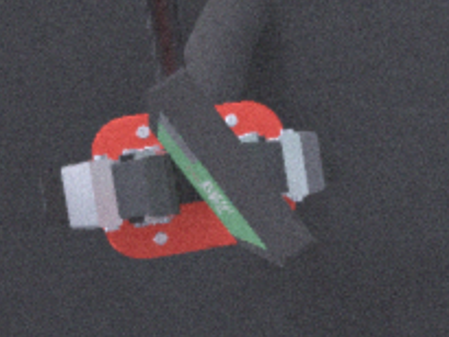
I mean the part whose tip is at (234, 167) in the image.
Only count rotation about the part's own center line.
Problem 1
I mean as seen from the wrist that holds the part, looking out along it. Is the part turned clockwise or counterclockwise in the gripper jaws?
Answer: clockwise
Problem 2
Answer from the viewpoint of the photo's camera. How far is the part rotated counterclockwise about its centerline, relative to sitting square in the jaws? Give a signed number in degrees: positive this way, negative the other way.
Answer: 27
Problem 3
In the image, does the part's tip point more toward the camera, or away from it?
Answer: toward
